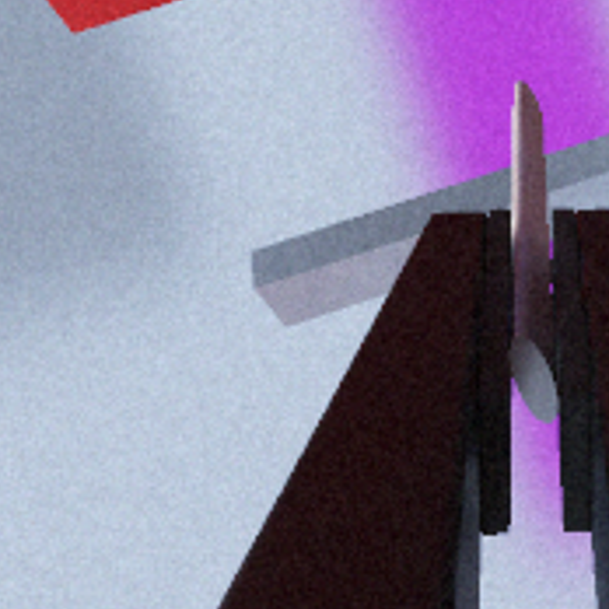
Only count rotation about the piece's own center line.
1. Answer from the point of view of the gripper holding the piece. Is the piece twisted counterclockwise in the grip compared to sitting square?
yes

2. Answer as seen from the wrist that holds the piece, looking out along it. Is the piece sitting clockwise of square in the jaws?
no

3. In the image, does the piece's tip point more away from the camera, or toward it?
away

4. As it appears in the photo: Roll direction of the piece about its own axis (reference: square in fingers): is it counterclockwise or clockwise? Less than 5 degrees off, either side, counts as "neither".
counterclockwise

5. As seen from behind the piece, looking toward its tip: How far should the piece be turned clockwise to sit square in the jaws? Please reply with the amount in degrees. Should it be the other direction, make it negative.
17
